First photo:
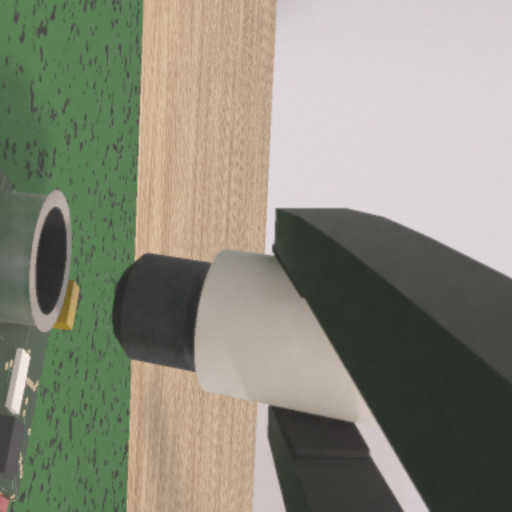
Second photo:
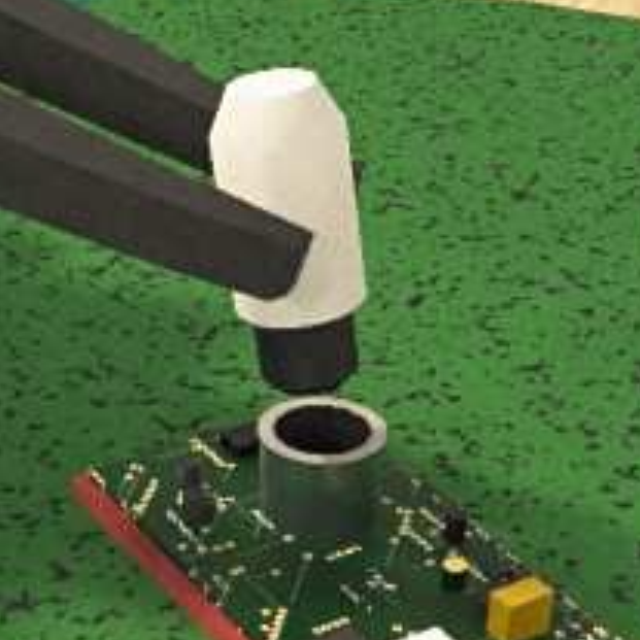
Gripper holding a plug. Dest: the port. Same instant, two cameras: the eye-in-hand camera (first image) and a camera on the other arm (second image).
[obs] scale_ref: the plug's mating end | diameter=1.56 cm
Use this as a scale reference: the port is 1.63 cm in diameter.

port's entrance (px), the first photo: (51, 260)
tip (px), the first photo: (126, 303)
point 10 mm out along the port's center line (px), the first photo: (116, 266)
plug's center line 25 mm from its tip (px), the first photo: (294, 333)
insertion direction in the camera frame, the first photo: [-0.96, -0.05, 0.28]
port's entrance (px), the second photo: (322, 429)
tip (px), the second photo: (311, 380)
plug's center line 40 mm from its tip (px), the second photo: (278, 137)
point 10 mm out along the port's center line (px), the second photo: (324, 375)
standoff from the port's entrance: 11.8 mm
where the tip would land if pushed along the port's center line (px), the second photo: (309, 444)
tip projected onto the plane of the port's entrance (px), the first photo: (50, 295)

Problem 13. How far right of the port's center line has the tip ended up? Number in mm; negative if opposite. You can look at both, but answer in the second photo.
-2.0

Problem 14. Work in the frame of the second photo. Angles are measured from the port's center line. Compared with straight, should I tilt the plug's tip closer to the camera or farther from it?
Farther from the camera.

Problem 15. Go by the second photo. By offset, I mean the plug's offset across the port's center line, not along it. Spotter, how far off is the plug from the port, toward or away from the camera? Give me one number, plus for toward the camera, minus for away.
+4.9 mm

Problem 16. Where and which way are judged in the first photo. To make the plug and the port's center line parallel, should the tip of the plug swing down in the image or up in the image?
down

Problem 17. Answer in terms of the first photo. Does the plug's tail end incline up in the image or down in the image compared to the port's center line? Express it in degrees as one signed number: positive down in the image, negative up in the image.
3.5
